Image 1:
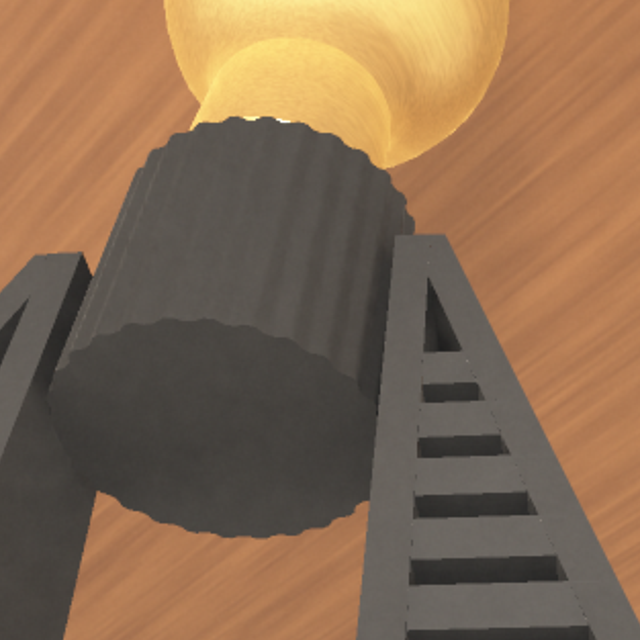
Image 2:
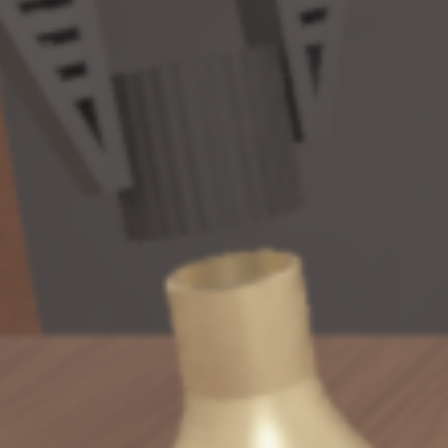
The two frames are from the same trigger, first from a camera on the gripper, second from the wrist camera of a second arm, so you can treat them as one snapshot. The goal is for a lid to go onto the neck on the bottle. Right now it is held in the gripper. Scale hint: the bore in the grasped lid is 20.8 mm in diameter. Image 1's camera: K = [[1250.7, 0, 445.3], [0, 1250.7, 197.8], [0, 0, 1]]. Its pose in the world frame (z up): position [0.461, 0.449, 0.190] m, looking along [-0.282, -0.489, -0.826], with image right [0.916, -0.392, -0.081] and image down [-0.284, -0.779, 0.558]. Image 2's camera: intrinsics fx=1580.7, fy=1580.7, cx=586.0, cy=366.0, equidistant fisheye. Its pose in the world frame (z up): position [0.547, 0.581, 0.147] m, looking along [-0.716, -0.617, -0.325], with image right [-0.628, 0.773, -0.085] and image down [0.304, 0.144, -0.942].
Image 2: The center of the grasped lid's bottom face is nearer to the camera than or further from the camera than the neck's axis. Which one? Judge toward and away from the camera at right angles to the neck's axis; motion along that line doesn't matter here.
nearer
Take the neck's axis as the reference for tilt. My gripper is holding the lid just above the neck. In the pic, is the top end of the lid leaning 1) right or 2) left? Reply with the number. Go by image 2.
2
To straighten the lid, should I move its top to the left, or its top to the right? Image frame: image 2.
Top to the right
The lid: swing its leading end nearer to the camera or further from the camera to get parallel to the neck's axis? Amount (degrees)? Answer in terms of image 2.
further, 6°
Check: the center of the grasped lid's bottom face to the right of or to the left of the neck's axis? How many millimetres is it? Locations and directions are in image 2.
left, 1.5 mm
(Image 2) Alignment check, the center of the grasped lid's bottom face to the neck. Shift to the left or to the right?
right
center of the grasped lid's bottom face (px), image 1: (272, 232)
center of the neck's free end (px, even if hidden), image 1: (268, 208)
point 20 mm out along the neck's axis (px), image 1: (222, 341)
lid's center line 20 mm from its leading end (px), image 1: (228, 401)
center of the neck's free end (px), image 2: (232, 269)
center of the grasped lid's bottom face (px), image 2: (215, 221)
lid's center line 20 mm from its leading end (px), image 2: (191, 85)
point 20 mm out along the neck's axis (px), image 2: (213, 138)
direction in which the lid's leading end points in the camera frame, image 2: [0.15, 0.96, 0.23]
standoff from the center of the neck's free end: 8.5 mm
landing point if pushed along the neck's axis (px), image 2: (223, 276)
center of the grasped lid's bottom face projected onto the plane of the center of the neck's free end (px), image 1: (289, 181)
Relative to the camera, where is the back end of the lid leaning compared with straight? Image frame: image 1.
Away from the camera
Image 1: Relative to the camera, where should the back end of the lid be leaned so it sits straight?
Toward the camera
